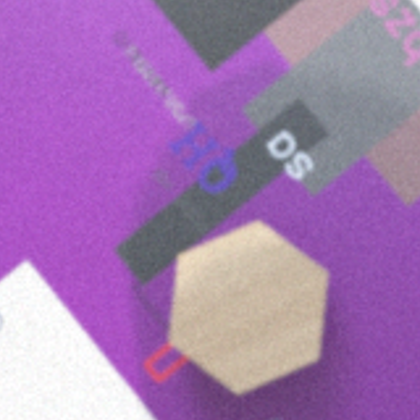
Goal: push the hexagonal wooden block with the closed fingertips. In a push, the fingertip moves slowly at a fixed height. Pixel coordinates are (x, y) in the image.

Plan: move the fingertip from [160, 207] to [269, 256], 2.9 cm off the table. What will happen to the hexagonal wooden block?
It slides, and turns clockwise by about 25° (seen from above).
